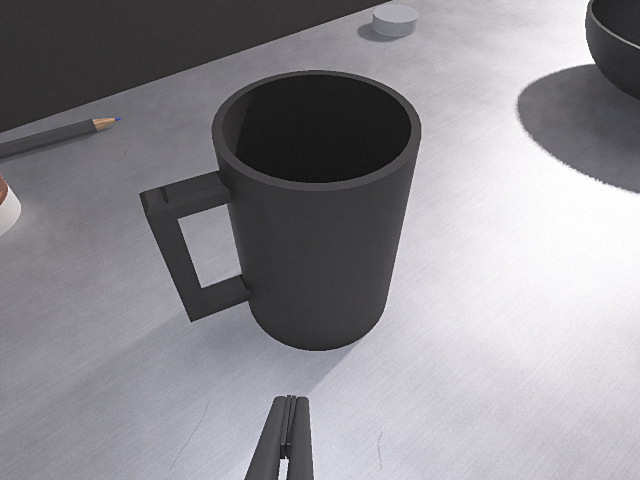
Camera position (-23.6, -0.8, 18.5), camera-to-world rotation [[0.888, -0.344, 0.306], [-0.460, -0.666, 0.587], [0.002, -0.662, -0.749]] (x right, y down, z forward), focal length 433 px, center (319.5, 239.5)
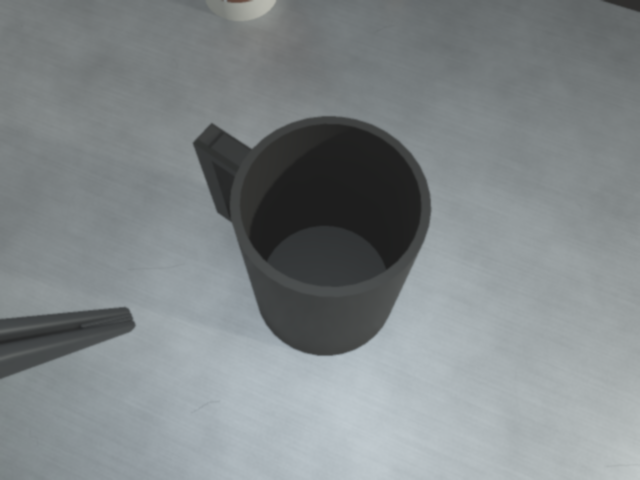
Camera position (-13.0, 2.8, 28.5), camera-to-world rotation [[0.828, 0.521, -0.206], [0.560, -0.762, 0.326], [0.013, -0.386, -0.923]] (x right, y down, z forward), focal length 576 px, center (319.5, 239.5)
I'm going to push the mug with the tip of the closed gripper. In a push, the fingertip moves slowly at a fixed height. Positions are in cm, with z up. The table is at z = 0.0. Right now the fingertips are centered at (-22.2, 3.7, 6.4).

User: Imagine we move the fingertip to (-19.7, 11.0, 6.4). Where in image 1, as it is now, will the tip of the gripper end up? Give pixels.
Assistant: (268, 209)

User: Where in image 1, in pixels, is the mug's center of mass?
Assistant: (303, 234)

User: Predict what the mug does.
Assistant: It slides, and turns clockwise by about 15° (seen from above).

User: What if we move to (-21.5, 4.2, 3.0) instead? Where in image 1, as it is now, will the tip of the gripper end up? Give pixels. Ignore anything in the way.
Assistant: (307, 419)

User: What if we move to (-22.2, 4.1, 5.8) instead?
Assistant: (287, 398)

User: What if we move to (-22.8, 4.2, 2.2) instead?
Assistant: (275, 443)

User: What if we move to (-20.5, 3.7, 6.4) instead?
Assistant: (343, 375)

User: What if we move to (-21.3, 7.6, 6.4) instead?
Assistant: (265, 289)

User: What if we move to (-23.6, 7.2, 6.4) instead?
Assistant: (203, 326)

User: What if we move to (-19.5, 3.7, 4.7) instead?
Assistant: (369, 384)

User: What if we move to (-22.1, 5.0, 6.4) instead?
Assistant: (276, 361)
